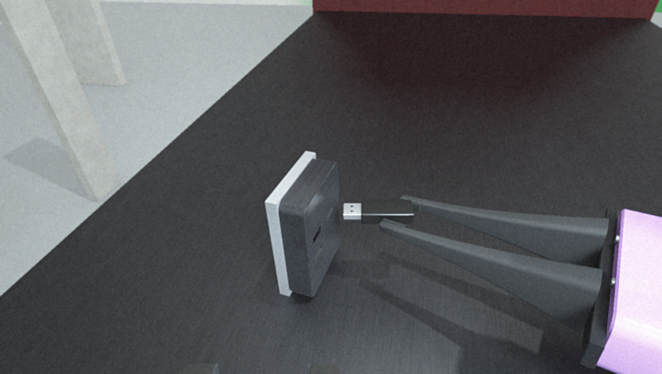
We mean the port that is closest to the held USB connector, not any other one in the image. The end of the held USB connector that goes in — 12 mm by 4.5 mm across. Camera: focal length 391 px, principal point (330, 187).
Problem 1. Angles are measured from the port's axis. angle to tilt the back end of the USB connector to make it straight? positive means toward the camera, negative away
+13°
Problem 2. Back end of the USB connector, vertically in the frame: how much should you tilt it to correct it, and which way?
12°, down
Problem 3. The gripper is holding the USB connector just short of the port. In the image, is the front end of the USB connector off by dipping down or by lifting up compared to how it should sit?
down
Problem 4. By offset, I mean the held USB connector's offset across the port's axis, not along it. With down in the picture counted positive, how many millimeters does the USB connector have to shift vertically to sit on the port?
2 mm
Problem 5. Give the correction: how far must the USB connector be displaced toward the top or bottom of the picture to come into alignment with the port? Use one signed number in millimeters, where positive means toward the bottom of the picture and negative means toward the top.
+2 mm
